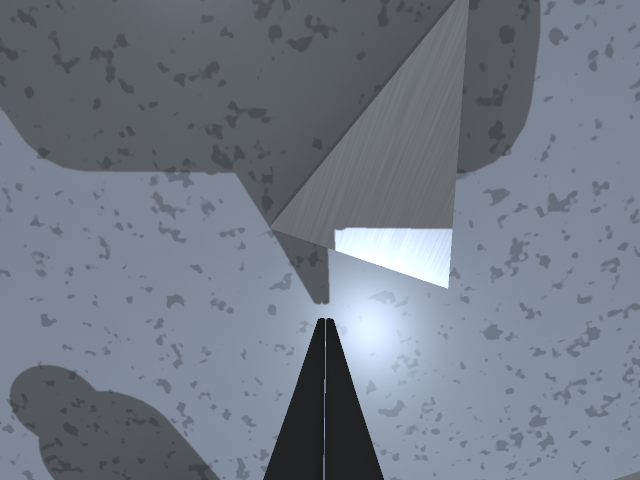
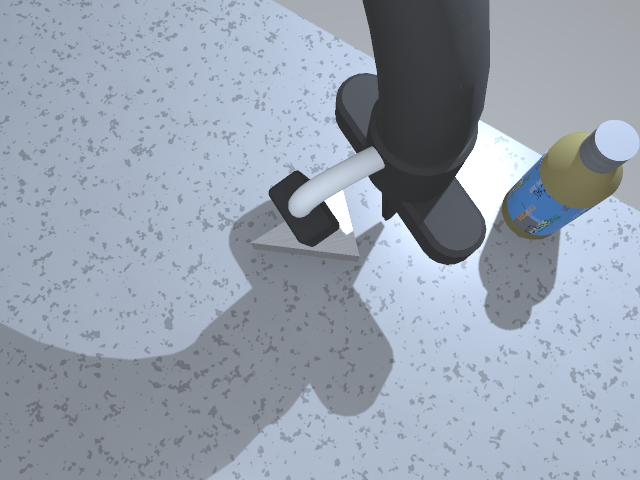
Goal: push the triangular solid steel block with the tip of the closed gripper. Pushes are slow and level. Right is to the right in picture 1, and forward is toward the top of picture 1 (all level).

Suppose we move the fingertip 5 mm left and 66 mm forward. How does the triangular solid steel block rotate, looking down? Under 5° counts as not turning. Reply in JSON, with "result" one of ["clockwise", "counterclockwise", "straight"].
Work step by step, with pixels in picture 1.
The push goes from (325, 324) to (311, 144).
In picture 1, it goes mostly up.
The center of mass is at (387, 172).
The push's line passes left of the center of mass.
Pushing up, left of the center of mass, turns it clockwise.
Answer: {"result": "clockwise"}

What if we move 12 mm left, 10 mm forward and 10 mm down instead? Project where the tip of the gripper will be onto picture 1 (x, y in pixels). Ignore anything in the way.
(296, 288)
